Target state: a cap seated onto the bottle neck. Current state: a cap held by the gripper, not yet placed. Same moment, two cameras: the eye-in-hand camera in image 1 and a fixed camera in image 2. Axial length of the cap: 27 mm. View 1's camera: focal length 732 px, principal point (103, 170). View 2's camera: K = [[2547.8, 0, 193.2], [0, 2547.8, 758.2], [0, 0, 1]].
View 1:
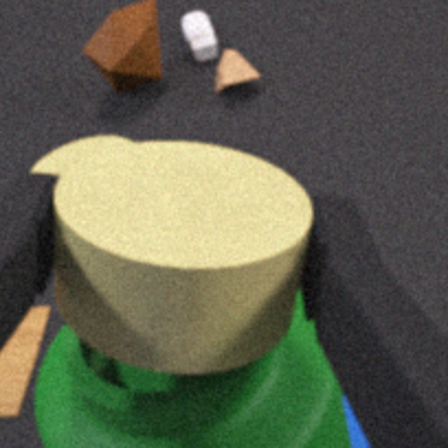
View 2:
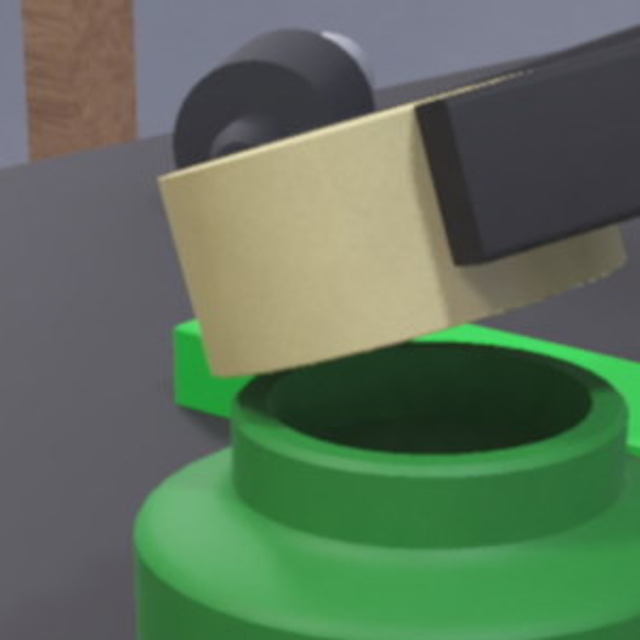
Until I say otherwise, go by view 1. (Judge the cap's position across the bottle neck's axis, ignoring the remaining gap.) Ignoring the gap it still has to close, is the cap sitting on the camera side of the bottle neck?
Yes
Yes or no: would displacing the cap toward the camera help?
No
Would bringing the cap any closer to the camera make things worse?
Yes
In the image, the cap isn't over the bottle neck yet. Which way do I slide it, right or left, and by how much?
Left, 5.3 mm
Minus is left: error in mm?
5.3 mm
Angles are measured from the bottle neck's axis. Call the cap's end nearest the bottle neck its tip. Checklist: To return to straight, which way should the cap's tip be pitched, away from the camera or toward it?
The tip should be pitched 4° away from the camera.
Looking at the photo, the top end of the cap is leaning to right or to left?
right
